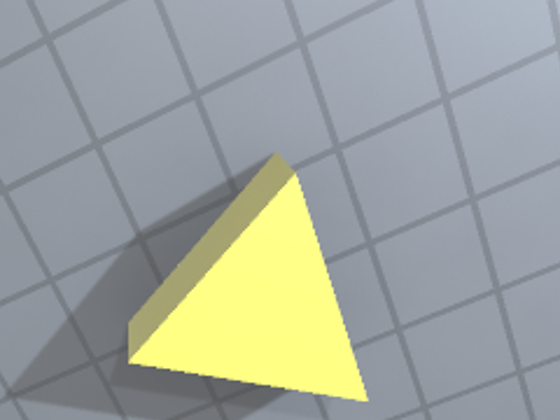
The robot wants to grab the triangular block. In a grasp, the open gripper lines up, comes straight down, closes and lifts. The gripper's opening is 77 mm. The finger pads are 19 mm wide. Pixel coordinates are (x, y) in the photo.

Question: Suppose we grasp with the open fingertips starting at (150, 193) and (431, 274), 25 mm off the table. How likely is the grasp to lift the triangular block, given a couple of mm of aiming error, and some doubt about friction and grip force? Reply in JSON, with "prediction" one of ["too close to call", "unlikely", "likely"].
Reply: {"prediction": "too close to call"}
